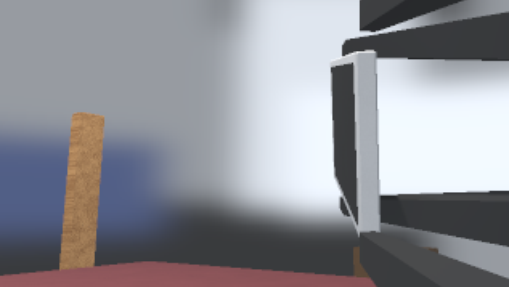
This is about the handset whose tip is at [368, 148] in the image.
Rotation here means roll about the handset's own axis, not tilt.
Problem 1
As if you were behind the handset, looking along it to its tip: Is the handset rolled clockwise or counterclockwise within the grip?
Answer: Clockwise
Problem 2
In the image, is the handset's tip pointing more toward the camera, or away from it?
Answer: Toward
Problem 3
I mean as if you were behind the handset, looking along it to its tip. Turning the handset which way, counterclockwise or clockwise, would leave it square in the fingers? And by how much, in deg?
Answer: Counterclockwise, 3°
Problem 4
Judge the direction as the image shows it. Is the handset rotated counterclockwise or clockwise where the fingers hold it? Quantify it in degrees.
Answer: Counterclockwise, 3°
